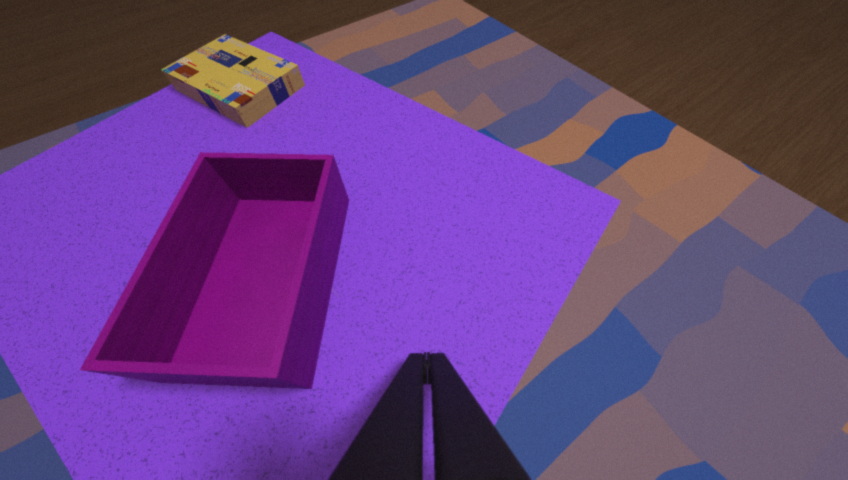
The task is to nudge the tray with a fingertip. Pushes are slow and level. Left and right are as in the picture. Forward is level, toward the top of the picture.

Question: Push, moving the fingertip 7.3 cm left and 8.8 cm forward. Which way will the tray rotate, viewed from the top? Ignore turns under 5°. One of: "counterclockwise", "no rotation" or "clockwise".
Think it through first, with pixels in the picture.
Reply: The push goes from (426, 361) to (311, 214).
In the picture, it goes mostly up.
The center of mass is at (256, 266).
The push's line passes right of the center of mass.
Pushing up, right of the center of mass, turns it counterclockwise.
Answer: counterclockwise

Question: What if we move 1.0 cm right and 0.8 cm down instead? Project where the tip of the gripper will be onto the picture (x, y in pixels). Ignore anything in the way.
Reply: (446, 363)

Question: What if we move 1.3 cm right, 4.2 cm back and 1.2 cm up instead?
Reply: (459, 469)

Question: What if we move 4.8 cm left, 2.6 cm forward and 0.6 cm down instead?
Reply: (340, 313)

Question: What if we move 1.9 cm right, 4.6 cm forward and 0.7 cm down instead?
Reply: (459, 279)

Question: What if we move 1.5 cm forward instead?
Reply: (426, 329)

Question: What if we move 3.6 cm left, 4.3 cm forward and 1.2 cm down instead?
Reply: (365, 288)
